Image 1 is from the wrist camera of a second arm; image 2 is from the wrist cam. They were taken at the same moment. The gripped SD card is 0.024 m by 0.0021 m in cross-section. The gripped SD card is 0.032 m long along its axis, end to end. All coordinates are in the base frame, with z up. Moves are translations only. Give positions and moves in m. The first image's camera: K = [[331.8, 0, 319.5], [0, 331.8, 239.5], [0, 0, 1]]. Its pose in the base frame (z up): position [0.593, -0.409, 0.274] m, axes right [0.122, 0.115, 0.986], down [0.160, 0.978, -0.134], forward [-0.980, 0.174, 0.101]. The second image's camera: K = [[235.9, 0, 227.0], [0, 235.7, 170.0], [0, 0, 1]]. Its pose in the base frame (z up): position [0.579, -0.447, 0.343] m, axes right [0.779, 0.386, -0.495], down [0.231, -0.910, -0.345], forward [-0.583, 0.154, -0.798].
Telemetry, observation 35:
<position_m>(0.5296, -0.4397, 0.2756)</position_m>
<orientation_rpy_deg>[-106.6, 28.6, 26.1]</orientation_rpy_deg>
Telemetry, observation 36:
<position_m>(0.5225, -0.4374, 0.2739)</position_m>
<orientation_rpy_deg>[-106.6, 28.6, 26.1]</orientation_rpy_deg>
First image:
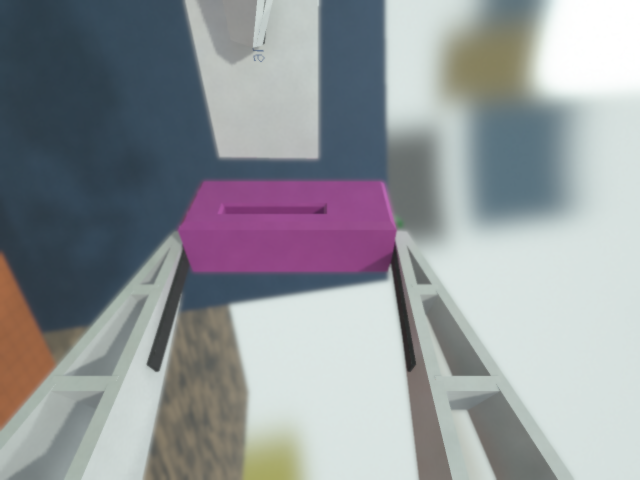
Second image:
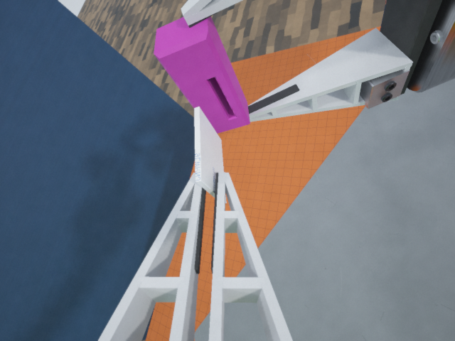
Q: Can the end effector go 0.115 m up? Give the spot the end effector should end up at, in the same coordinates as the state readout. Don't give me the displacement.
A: (0.5225, -0.4374, 0.3889)
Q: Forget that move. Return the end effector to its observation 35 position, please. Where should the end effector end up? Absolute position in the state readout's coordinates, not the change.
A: (0.5296, -0.4397, 0.2756)
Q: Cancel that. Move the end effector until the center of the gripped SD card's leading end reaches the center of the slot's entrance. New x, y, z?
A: (0.5232, -0.4248, 0.2732)
